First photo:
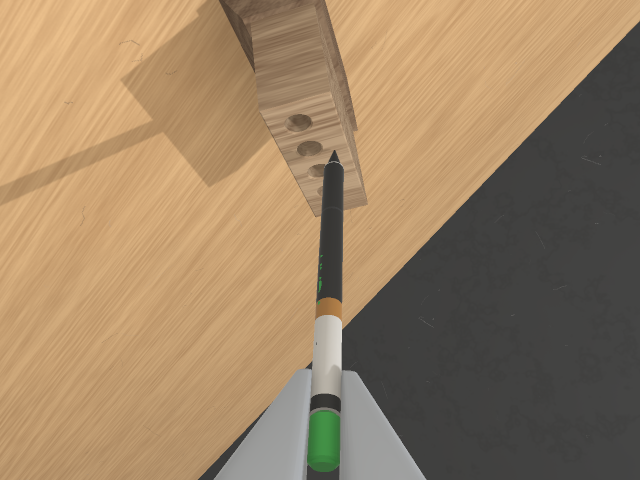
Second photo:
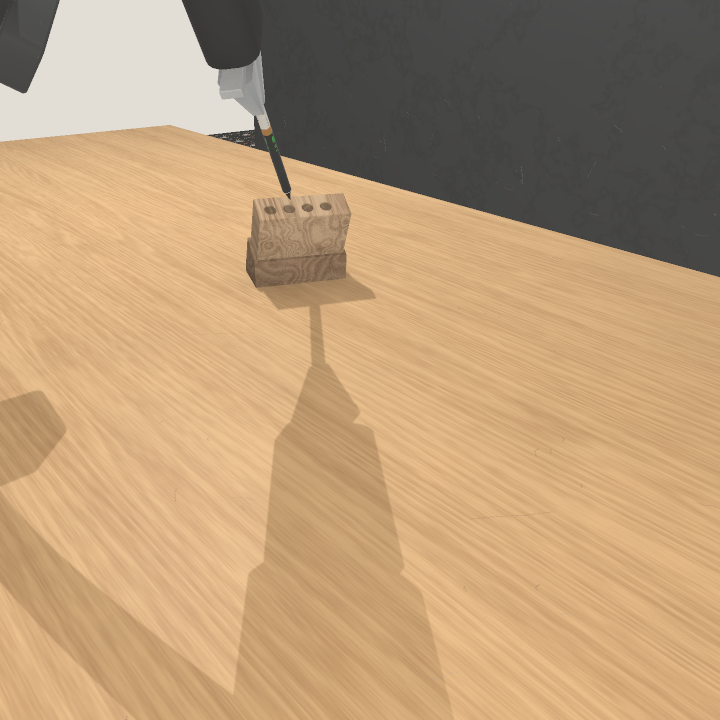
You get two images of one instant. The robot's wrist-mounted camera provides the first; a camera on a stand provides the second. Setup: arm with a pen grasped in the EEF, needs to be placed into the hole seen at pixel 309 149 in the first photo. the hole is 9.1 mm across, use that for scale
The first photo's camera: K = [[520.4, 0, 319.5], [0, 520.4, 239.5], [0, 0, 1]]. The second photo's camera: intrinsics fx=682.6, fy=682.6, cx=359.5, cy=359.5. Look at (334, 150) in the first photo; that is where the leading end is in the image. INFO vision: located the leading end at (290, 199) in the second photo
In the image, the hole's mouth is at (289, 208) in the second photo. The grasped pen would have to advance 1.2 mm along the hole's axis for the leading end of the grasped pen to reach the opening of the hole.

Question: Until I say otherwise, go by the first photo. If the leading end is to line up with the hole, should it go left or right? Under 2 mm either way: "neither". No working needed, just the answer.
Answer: Left
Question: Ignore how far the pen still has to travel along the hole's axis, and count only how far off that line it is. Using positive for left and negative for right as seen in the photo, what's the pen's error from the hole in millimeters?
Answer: -9.1 mm
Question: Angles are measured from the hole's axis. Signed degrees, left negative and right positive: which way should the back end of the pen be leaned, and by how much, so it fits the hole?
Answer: +7°
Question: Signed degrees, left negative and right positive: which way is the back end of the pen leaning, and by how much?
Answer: -7°
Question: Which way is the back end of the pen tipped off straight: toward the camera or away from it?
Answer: The back end is tipped toward the camera.
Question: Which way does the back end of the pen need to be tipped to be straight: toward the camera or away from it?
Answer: The back end needs to be tipped away from the camera.
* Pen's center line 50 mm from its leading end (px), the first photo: (331, 245)
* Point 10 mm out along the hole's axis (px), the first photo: (312, 171)
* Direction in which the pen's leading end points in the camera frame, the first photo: [0.04, -0.70, 0.72]
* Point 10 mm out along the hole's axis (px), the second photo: (290, 198)
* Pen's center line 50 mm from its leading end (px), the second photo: (275, 155)
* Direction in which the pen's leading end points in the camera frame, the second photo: [0.13, 0.43, 0.89]
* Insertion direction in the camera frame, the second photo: [-0.17, 0.58, 0.79]
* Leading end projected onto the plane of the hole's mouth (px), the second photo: (290, 200)
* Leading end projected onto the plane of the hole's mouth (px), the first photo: (334, 148)
